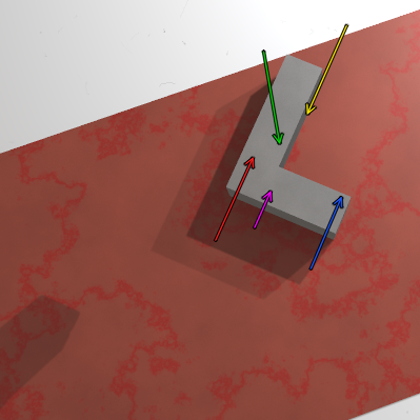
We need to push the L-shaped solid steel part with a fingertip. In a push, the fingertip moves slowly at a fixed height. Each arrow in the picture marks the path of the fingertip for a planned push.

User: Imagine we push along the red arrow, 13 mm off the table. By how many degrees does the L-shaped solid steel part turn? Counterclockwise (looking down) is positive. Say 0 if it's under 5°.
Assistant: -19

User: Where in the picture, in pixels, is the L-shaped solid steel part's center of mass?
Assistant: [286, 156]

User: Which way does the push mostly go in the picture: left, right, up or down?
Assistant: up

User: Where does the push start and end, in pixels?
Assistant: From [215, 240] to [252, 158]
